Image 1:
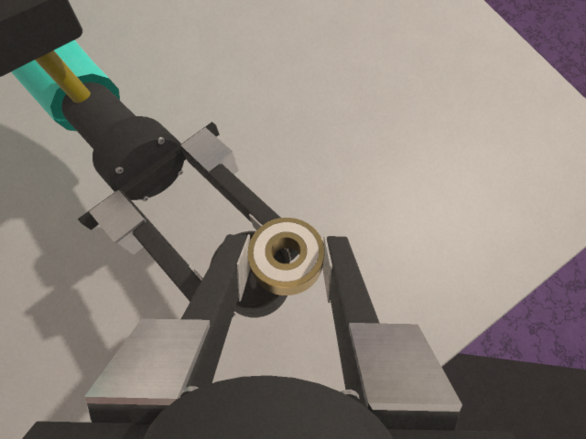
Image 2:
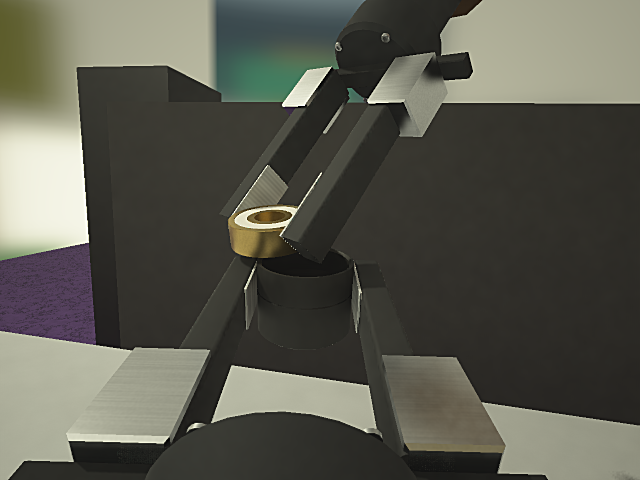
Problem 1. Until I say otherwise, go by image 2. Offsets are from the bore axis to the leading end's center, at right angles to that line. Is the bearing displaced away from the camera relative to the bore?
Yes
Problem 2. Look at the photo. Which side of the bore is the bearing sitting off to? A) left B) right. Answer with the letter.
A
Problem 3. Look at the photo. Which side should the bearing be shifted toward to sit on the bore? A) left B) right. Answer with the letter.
B
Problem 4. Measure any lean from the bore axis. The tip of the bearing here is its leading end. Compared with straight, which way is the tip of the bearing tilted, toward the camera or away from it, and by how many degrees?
Away from the camera, 5°
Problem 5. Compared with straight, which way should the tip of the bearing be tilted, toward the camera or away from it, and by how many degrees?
Toward the camera, 5°
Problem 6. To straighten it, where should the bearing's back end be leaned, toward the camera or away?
It should be leaned away from the camera.
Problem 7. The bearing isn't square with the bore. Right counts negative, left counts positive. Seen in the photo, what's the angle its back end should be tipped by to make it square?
-5°
